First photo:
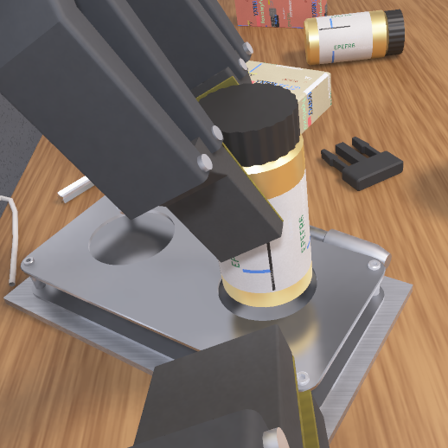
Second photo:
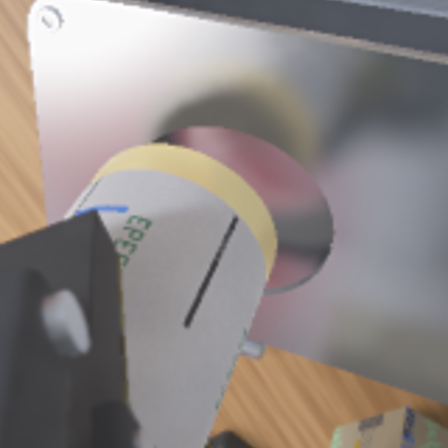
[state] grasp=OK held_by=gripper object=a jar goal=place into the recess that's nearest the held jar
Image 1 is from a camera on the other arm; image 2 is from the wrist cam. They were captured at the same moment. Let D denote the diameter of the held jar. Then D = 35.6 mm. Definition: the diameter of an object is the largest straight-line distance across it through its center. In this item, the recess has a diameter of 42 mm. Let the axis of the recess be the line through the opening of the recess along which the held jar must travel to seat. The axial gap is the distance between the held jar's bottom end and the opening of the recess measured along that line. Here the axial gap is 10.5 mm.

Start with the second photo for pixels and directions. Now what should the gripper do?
Move the jar 6.7 mm right and 4.4 mm away from the camera. Then guide it straight in.
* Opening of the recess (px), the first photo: [266, 283]
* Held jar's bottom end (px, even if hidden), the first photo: [267, 277]
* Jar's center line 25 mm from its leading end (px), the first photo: [260, 228]
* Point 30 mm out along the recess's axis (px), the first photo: [259, 227]
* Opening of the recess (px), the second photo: [224, 217]
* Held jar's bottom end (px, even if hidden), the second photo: [183, 219]
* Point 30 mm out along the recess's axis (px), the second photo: [171, 327]
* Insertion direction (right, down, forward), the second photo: [0.41, -0.56, 0.72]
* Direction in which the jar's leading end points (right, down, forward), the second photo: [0.41, -0.56, 0.72]
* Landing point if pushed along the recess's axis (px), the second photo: [201, 186]
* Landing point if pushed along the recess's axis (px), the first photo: [270, 296]
